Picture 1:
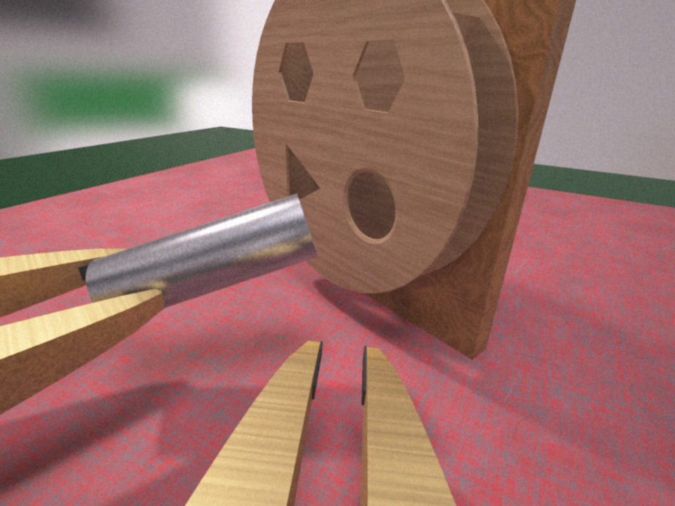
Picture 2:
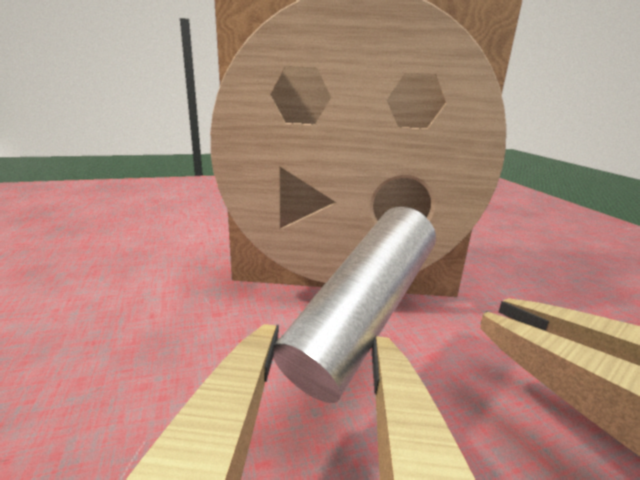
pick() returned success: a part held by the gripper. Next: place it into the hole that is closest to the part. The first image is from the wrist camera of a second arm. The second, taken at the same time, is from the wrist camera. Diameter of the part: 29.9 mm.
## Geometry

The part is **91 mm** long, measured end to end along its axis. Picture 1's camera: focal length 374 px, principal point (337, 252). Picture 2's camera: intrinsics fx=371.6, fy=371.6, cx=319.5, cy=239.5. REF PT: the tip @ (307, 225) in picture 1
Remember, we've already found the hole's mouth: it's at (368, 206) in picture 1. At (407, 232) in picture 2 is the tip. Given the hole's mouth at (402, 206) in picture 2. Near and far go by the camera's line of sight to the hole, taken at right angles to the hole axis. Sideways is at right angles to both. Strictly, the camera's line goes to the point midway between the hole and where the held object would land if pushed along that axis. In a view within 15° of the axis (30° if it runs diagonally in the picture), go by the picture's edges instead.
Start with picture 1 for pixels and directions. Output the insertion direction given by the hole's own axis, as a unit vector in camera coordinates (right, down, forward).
[0.76, -0.27, 0.59]

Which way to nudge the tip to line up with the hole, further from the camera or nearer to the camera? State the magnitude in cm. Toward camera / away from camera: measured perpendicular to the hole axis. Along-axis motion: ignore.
0.25 cm nearer

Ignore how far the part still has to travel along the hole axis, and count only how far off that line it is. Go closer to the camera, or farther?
Closer.

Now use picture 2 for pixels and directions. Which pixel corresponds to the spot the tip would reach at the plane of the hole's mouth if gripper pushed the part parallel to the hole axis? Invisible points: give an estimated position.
(398, 209)

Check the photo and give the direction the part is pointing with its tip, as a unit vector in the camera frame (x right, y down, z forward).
[0.55, -0.57, 0.62]

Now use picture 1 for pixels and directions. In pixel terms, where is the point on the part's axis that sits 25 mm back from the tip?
(254, 243)

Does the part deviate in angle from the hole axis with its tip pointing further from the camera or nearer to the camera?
nearer

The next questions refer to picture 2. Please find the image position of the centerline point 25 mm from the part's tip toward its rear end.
(385, 261)

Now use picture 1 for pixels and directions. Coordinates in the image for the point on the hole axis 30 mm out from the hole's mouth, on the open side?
(321, 219)

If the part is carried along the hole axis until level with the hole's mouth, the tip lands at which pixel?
(365, 209)

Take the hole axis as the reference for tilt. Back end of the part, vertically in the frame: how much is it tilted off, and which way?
3°, down

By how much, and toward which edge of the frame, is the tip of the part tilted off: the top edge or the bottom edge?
3° toward the top edge

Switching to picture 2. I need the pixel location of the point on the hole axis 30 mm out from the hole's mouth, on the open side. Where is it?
(409, 224)

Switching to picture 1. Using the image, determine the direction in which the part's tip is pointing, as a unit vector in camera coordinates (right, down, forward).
[0.95, -0.32, 0.04]
